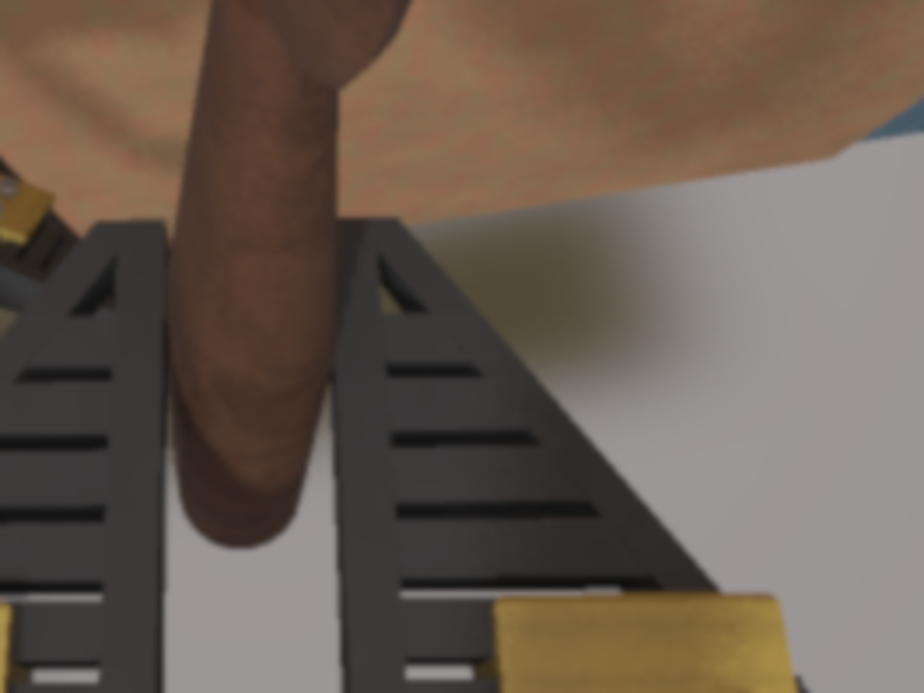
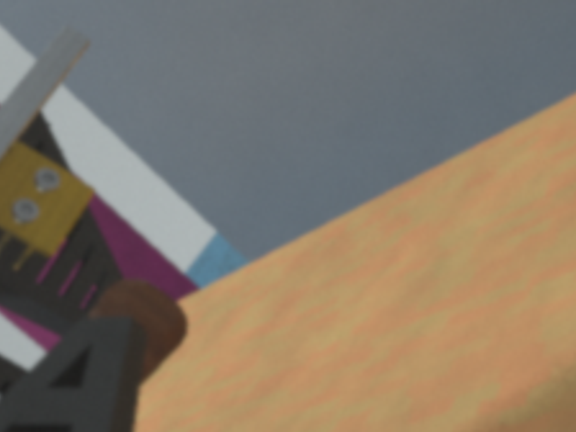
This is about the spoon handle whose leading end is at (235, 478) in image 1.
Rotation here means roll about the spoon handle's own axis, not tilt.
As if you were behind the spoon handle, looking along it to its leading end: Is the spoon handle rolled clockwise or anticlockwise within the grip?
anticlockwise
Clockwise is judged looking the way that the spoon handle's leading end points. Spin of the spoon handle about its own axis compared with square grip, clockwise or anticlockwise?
anticlockwise
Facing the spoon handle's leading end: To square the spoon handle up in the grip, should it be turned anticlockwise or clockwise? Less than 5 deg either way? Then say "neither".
anticlockwise
